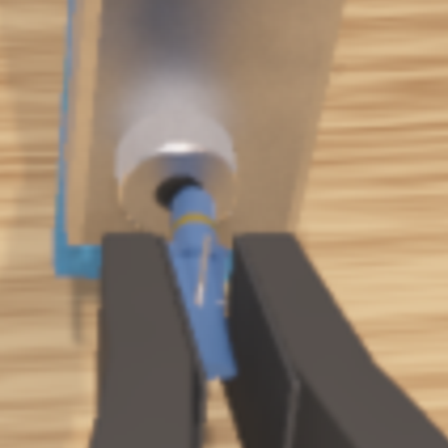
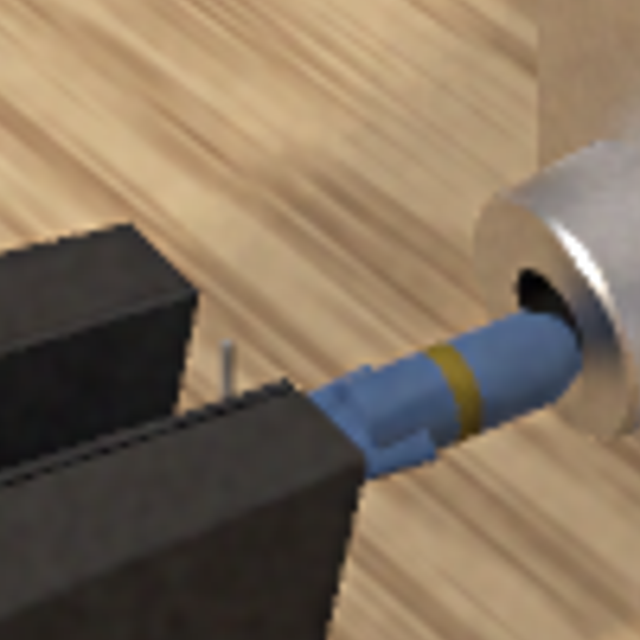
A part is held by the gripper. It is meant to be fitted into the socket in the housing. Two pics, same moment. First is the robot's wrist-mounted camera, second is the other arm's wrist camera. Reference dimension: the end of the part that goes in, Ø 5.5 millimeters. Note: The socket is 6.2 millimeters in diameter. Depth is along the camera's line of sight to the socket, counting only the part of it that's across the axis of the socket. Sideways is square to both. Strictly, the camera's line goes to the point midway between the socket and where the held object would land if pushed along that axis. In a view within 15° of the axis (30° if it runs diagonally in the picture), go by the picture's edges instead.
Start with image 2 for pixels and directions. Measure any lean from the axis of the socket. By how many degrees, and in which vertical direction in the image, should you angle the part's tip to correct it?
6° up

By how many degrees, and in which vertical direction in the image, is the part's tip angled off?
6° down

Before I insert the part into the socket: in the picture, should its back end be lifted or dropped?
Dropped

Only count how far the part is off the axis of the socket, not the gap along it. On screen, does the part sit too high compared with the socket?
No

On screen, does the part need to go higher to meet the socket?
Yes

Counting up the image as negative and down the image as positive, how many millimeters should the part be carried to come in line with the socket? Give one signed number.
-1.7 mm
